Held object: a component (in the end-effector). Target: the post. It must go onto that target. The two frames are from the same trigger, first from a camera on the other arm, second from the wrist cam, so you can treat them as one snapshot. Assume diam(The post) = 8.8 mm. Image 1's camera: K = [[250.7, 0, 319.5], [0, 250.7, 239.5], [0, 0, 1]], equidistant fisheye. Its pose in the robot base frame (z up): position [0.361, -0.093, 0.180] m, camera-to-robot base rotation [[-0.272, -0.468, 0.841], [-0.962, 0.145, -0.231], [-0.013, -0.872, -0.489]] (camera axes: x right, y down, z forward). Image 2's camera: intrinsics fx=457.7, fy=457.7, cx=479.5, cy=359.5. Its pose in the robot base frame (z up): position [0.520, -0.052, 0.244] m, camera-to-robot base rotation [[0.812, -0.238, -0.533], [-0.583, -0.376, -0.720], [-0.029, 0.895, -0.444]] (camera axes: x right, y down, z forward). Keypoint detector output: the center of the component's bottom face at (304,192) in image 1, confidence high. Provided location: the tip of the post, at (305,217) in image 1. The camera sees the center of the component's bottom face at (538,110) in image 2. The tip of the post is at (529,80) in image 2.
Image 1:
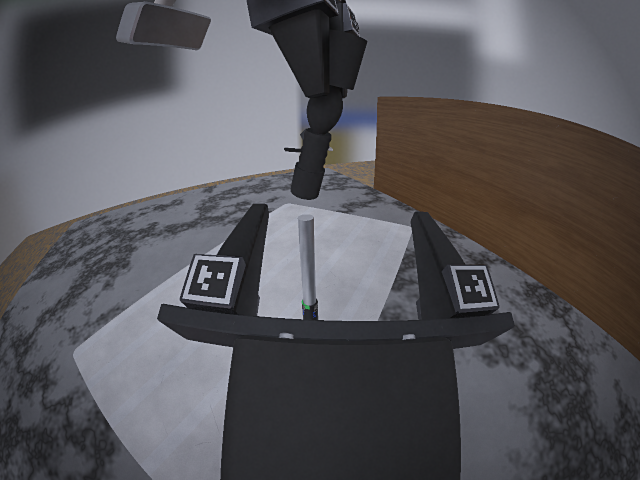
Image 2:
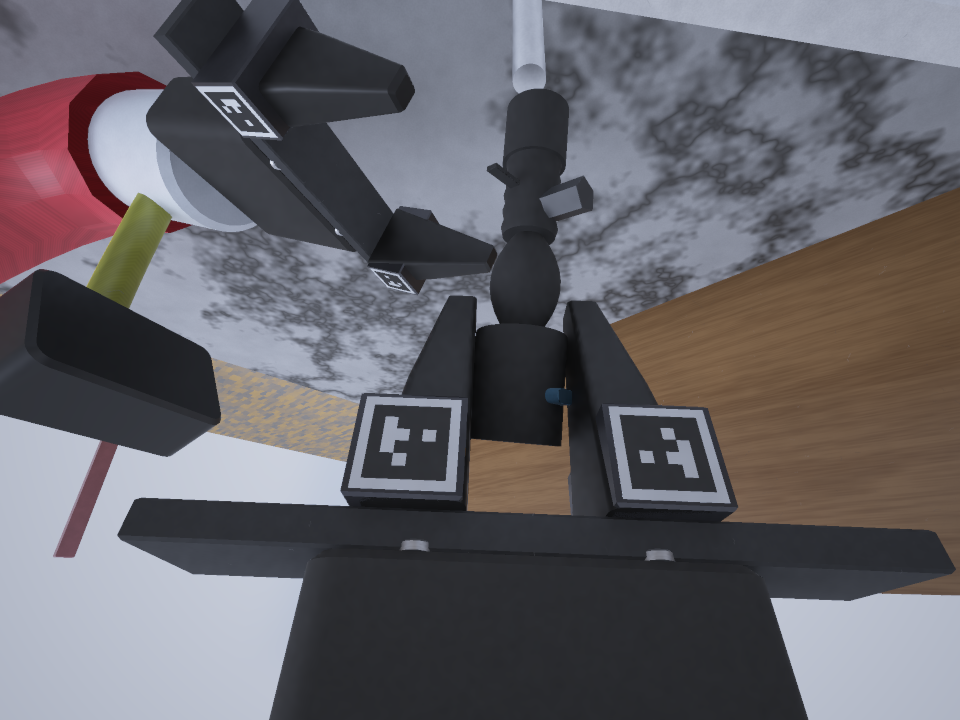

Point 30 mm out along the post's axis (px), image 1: (303,163)
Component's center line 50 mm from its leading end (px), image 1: (327,99)
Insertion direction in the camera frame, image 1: [0.01, 0.87, 0.49]
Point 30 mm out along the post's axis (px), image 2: (531,160)
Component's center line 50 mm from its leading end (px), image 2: (523,303)
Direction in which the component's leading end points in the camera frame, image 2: [0.09, -0.98, 0.18]
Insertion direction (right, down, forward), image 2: [0.03, -0.90, 0.44]
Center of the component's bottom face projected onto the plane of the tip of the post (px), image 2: (536,77)
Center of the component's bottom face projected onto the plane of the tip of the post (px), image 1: (305,215)
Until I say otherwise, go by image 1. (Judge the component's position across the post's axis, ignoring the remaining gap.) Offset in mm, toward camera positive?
-2.0 mm
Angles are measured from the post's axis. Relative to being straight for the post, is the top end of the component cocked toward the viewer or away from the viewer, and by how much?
Toward the viewer, 10°
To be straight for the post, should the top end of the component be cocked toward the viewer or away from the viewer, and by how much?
Away from the viewer, 10°
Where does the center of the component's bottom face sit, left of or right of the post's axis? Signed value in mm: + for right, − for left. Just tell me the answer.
-0.2
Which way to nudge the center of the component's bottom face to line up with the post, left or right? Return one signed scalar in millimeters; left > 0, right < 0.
-0.2
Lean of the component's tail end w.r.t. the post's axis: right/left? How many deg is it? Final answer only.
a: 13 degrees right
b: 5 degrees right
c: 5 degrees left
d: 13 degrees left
a
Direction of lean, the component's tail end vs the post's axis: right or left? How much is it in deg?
Right, 13 degrees
